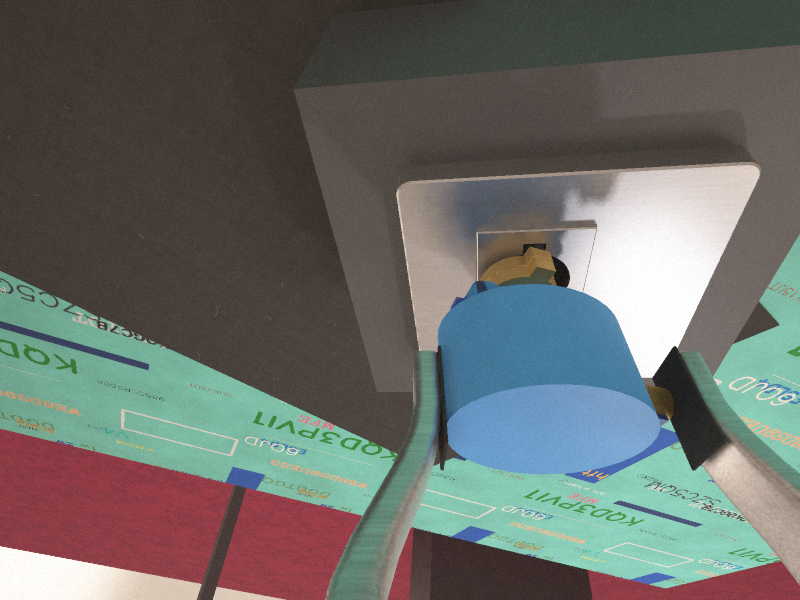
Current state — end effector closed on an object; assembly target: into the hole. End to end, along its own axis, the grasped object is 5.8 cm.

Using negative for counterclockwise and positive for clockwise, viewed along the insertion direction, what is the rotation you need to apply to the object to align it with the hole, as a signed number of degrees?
-24.9°
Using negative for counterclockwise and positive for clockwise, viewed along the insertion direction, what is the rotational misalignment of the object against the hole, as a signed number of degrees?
+24.9°
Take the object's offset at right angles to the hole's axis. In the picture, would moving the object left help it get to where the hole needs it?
No
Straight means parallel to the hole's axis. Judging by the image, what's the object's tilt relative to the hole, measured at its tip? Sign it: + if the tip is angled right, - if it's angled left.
-4.7°
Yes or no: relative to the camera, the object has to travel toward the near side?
No
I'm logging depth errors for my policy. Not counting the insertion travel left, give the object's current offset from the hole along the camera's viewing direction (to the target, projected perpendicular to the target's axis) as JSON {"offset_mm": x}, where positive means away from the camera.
{"offset_mm": -1.8}
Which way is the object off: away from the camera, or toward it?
toward
